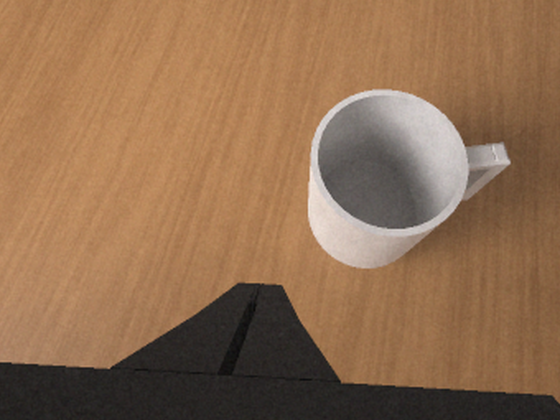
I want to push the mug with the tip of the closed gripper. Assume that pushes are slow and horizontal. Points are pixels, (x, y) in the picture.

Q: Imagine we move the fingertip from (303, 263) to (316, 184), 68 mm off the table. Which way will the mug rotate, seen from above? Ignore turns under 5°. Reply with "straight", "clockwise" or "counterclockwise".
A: clockwise

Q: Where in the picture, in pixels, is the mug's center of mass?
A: (382, 190)

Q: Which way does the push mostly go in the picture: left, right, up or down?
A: up
